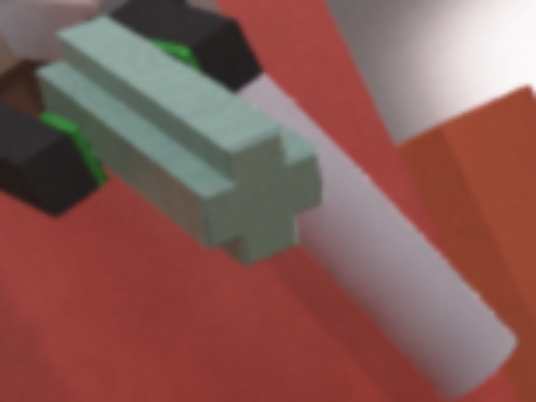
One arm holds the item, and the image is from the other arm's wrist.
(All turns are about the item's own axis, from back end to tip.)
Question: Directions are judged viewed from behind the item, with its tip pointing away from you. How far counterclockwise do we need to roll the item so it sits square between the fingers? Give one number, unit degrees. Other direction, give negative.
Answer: -14
